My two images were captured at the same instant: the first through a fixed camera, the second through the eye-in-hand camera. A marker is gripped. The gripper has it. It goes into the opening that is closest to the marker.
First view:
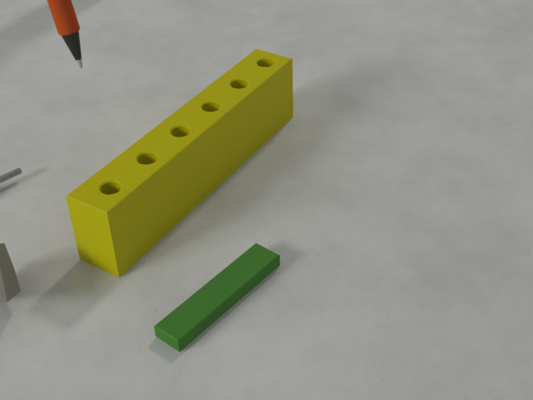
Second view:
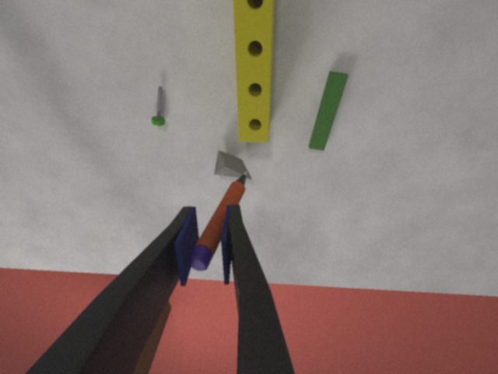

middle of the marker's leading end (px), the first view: [81, 68]
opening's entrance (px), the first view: [110, 187]
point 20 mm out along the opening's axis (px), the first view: [105, 158]
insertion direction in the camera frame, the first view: [0.03, 0.78, 0.62]
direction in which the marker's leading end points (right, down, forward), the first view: [0.18, 0.83, 0.53]
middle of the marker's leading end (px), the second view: [246, 172]
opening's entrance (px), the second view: [255, 124]
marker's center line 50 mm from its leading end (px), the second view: [222, 216]
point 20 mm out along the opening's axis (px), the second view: [253, 133]
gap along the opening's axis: 78.9 mm
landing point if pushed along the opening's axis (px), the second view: [254, 129]
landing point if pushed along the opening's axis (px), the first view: [104, 190]
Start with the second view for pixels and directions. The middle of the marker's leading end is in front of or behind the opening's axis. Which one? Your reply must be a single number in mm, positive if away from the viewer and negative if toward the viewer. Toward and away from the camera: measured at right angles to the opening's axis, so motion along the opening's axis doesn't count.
4.3
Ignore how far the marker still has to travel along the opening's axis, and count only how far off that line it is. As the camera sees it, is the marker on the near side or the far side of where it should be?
the far side
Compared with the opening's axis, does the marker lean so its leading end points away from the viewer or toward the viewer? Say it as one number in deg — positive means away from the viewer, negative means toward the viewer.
-2.1
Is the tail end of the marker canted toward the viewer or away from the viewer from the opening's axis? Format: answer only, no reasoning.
away
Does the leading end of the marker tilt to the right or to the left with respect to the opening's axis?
right
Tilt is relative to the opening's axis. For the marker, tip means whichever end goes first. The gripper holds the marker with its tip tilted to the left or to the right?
The tip is tilted to the right.
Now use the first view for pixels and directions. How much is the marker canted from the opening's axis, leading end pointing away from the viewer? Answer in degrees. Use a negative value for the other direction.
-7.4
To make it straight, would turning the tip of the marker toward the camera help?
No
